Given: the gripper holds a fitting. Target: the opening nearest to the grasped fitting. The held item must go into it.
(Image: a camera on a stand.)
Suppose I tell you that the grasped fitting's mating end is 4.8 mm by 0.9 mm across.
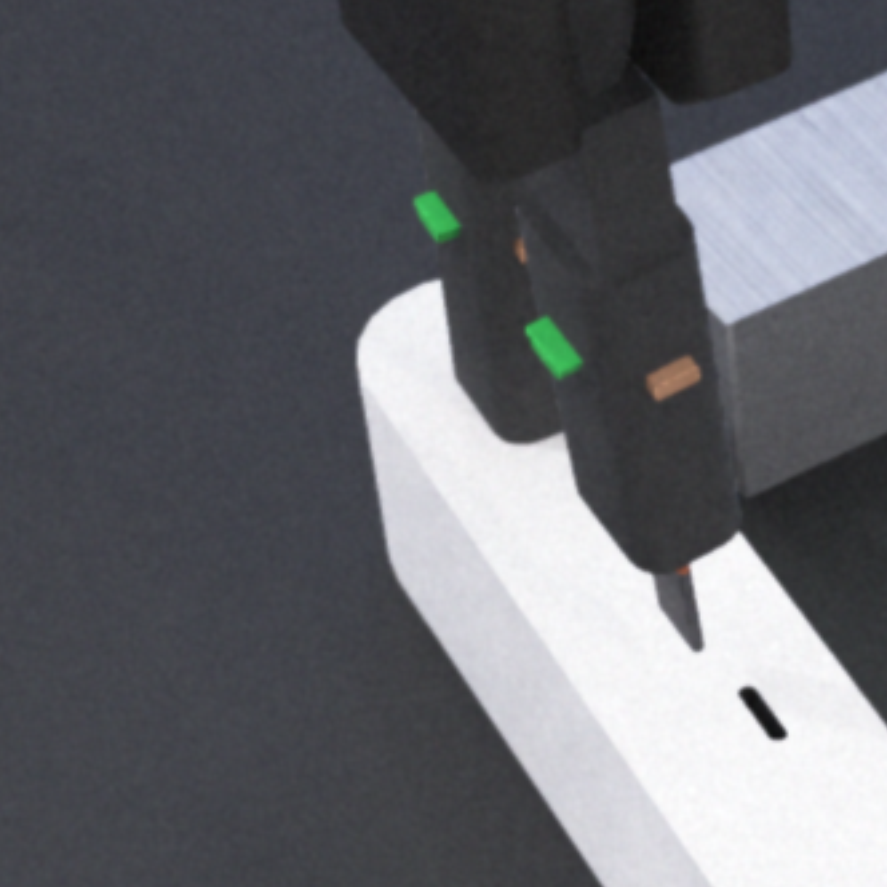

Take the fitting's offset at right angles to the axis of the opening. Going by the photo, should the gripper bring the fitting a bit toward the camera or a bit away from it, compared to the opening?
A bit toward the camera, 3.6 mm.

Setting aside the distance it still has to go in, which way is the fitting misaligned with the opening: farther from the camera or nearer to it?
Farther

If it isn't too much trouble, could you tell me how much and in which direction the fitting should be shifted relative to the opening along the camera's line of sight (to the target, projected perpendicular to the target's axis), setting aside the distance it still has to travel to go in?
3.6 mm toward the camera

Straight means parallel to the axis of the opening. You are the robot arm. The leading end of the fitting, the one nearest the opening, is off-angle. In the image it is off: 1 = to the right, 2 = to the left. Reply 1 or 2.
1

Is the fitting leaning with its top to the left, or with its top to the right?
Top to the left

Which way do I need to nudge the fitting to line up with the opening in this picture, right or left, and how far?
Right, 4.3 mm

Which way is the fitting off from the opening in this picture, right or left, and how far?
Left, 4.3 mm

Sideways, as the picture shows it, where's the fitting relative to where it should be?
Too far left

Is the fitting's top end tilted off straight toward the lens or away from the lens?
Toward the lens, 7 degrees.

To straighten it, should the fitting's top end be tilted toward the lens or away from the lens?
Away from the lens, 7 degrees.
